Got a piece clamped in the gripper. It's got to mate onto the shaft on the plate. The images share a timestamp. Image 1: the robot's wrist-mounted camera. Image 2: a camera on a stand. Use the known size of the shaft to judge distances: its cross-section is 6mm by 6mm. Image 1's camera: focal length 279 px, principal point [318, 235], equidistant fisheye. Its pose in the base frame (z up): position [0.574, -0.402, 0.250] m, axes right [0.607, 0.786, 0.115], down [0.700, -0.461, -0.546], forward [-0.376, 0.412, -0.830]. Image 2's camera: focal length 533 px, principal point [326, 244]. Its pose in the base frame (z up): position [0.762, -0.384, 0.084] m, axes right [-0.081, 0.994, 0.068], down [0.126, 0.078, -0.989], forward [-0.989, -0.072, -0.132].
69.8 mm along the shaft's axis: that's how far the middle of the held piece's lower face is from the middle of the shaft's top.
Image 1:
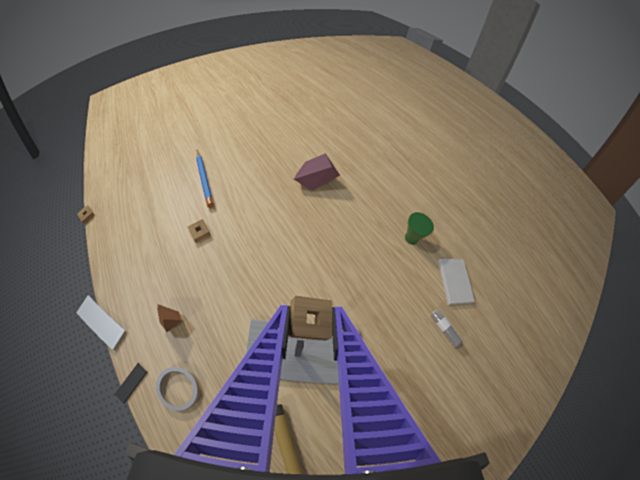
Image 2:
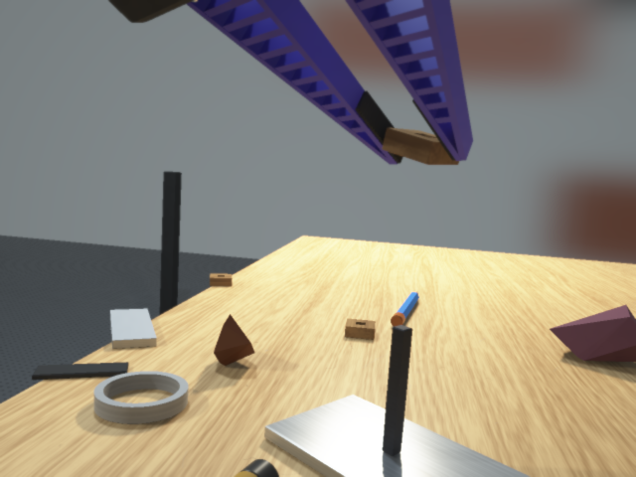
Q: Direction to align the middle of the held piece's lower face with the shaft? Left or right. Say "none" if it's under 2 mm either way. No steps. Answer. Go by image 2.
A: none
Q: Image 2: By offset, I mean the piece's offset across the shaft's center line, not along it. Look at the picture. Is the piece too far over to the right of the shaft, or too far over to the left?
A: right
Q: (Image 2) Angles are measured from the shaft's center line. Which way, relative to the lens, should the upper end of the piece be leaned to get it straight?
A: Away from the lens
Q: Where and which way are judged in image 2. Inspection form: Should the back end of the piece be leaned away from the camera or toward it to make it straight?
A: The back end should be leaned 10.2° away from the camera.
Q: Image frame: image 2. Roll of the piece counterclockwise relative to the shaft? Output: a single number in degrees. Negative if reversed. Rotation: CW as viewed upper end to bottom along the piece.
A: 2.1
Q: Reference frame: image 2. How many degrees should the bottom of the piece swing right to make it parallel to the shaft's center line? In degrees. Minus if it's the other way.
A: 9.3
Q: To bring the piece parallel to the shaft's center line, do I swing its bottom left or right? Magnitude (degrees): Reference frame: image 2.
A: 9.3° right
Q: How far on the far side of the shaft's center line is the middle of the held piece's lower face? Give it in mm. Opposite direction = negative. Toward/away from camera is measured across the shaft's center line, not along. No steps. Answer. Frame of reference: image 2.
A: -0.2
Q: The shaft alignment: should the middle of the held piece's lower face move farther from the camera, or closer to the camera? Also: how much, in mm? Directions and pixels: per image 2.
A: 0.2 mm farther
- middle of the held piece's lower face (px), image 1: [308, 320]
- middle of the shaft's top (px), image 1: [300, 343]
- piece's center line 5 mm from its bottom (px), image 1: [311, 318]
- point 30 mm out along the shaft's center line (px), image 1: [302, 335]
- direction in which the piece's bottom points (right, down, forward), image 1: [-0.34, 0.47, 0.82]
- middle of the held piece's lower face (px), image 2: [420, 157]
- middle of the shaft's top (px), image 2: [402, 327]
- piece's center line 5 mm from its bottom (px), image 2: [423, 144]
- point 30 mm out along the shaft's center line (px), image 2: [409, 255]
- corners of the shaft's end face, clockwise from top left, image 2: [393, 326], [401, 324], [411, 327], [403, 329]
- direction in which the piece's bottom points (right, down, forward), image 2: [-0.20, 0.93, 0.32]
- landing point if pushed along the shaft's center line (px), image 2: [404, 327]
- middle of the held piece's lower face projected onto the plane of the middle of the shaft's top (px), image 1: [301, 343]
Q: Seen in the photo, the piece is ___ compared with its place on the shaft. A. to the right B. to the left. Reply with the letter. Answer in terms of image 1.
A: A
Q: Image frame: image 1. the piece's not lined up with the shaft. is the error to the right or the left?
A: to the right
